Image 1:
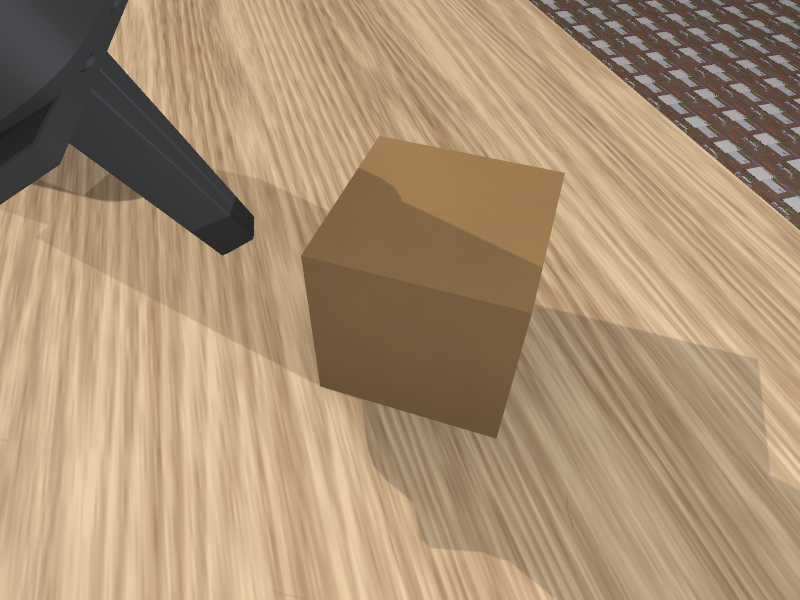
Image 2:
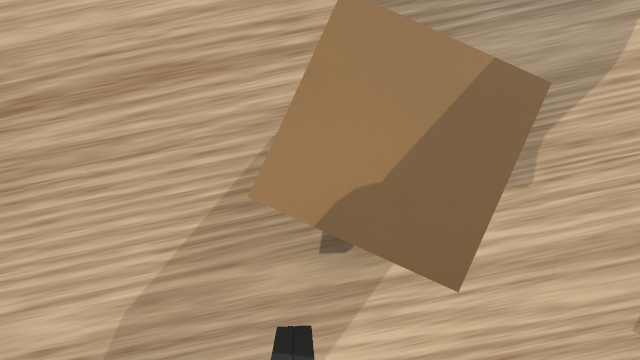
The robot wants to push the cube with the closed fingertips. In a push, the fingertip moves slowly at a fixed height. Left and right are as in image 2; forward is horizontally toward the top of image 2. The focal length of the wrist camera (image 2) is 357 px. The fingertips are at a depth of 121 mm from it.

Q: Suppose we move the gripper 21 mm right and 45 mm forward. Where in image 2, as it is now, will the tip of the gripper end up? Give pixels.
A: [356, 203]

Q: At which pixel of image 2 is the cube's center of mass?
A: [380, 150]

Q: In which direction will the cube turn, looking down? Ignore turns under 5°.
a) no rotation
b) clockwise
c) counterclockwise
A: a
